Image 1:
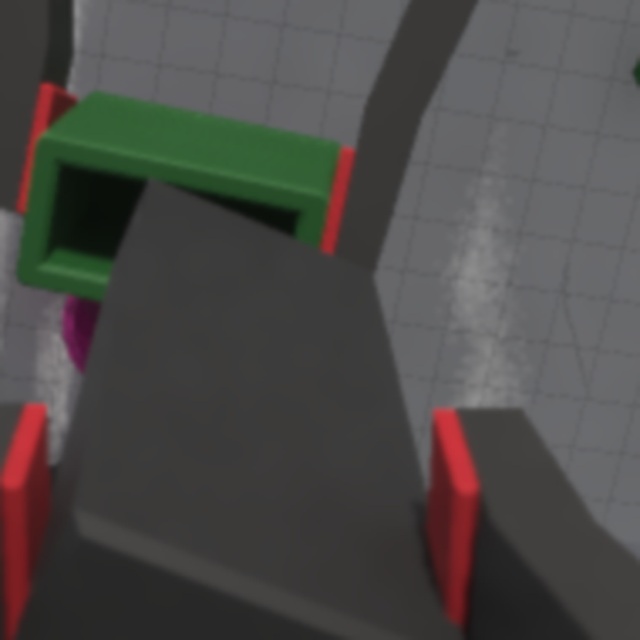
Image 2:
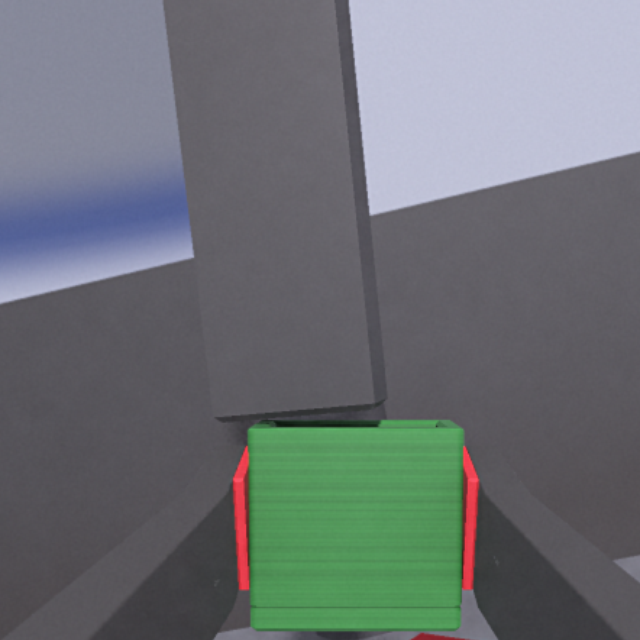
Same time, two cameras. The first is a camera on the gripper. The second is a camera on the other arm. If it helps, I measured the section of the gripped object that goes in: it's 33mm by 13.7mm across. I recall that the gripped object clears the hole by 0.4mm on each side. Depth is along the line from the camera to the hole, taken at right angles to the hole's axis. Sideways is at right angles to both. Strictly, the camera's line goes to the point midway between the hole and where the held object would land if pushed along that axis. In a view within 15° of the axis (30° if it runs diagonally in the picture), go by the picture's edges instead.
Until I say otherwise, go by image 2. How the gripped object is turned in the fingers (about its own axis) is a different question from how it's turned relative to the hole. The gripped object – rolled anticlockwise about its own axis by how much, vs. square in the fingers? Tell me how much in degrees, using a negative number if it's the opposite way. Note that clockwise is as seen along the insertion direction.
-23
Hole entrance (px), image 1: [169, 240]
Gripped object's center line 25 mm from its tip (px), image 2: [289, 289]
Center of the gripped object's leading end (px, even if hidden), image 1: [242, 267]
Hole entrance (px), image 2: [355, 423]
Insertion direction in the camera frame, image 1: [0.09, -0.34, 0.94]
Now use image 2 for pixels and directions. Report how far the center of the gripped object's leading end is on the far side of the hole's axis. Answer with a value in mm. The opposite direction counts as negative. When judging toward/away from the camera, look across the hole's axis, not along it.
1.5
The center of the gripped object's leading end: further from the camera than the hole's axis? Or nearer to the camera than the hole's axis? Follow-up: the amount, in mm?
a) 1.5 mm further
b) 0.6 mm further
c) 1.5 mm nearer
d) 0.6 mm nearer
a
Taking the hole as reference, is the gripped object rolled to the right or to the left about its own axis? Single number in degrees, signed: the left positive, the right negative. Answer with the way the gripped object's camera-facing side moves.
13
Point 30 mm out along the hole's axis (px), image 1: [134, 297]
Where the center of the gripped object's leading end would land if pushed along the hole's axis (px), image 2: [302, 423]
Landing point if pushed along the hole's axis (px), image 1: [244, 263]
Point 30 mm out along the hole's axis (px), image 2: [355, 273]
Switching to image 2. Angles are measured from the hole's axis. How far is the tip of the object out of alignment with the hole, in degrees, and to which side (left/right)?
6 degrees, right
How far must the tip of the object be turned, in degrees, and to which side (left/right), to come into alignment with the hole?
6 degrees, left
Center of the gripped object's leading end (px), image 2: [302, 413]
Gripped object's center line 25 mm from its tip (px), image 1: [242, 320]
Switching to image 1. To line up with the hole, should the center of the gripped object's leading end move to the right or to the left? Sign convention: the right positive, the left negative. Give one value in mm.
-10.7
